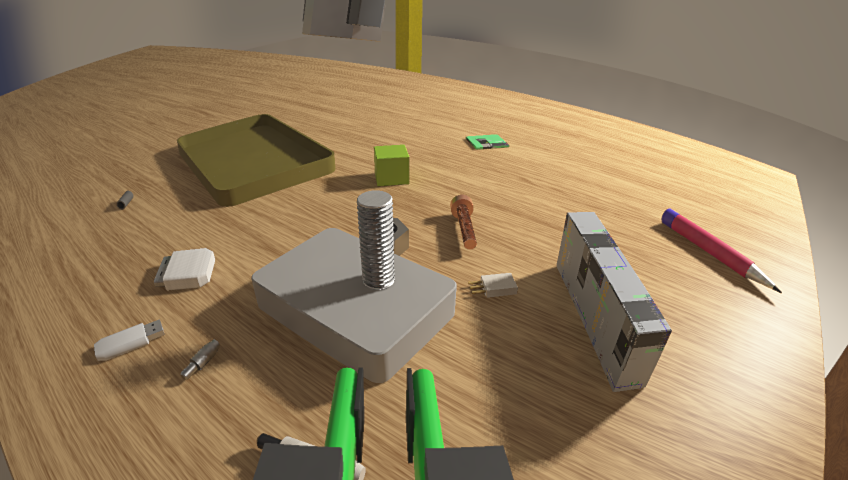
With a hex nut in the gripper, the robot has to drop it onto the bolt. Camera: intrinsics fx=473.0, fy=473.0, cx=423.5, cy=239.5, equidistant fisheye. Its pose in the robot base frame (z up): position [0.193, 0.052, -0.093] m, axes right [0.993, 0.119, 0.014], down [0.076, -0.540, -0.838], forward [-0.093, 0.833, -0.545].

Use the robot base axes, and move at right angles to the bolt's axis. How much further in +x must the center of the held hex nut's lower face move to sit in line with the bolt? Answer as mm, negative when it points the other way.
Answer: +10.9
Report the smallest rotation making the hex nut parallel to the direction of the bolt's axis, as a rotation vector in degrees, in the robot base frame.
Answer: [10, -7, 0]
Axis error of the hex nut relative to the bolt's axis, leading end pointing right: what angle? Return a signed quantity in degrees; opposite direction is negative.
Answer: -9
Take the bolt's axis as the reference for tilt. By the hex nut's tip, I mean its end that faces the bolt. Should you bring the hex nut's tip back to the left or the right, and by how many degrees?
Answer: The right, 9°
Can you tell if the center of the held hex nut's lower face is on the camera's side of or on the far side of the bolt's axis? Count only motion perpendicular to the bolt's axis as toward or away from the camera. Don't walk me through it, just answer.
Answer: camera's side
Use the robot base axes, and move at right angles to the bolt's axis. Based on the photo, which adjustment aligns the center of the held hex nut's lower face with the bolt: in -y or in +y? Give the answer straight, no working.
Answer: +y
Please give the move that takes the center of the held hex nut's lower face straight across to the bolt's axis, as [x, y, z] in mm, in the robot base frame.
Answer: [10.9, 11.2, 0.0]
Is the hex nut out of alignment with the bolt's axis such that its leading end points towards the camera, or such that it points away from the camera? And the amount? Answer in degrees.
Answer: towards, 8°
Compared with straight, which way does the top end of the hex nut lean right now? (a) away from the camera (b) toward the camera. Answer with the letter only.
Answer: a
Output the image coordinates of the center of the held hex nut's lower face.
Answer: (340, 37)
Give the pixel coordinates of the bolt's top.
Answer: (374, 198)
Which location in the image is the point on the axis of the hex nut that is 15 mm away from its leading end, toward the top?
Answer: (344, 5)
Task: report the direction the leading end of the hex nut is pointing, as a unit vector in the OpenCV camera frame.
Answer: [-0.15, 0.91, 0.40]
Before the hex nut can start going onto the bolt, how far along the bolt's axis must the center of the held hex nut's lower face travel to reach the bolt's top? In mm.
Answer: 87.9 mm
